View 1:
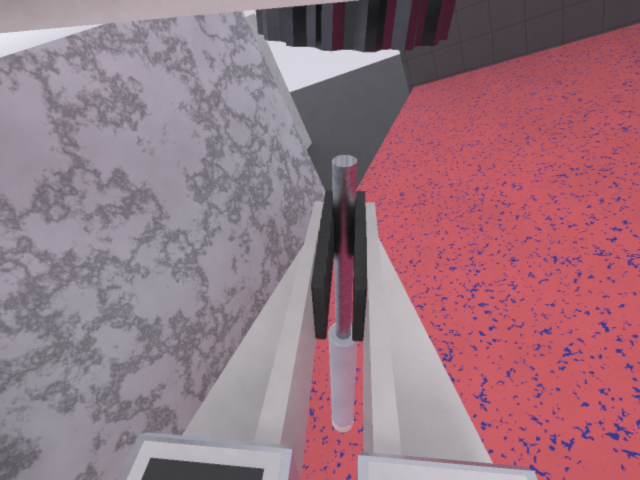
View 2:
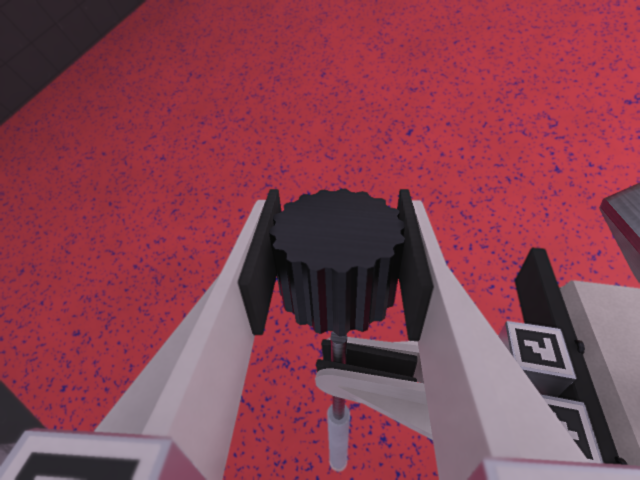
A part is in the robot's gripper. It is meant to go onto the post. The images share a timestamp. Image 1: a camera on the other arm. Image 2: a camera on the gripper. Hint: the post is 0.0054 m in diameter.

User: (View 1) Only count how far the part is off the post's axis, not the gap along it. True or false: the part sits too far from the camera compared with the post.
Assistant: True
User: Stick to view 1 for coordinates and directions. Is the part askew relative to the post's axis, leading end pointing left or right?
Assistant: left
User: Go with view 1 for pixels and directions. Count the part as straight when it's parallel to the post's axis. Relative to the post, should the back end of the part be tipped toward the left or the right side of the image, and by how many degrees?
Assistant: Toward the left side, 3 degrees
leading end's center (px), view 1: (351, 31)
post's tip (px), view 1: (344, 160)
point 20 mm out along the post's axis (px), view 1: (345, 57)
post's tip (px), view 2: (338, 336)
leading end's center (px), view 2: (337, 286)
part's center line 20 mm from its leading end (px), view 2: (337, 228)
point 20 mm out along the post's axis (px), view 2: (339, 298)
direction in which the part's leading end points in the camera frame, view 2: [0.04, 0.77, 0.64]
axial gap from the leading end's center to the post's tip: 23.8 mm
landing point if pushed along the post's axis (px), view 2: (337, 333)
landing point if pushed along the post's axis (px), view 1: (349, 159)
